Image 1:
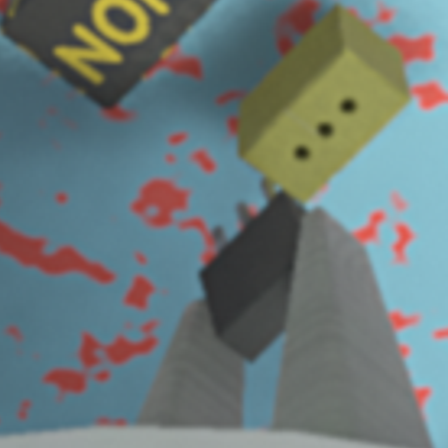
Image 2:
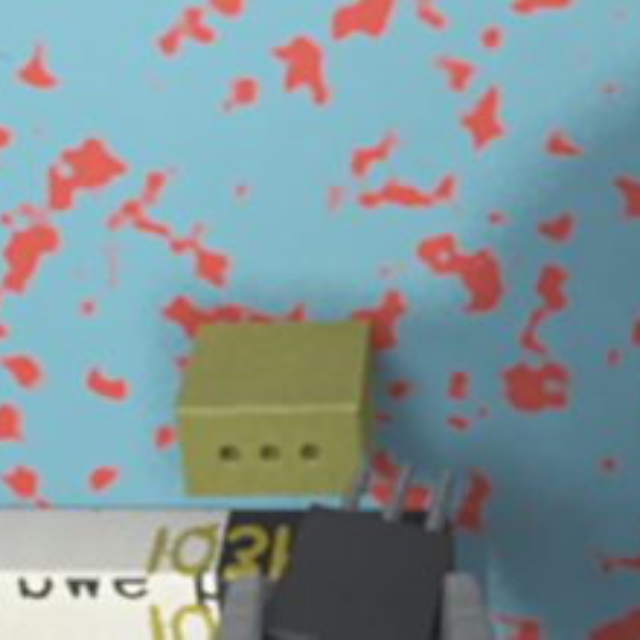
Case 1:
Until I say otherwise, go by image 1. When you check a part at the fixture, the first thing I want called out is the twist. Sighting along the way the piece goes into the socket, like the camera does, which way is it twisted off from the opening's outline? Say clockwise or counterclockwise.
clockwise
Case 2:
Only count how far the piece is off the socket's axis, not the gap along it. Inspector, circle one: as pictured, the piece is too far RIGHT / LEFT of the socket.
Left
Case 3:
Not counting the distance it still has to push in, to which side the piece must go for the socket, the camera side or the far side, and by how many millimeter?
To the camera side, 8 mm.
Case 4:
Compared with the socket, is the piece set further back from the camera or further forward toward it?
Further back
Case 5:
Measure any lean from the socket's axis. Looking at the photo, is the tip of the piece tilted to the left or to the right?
To the left.
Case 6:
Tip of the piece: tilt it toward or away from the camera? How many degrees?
Toward, 6.3°
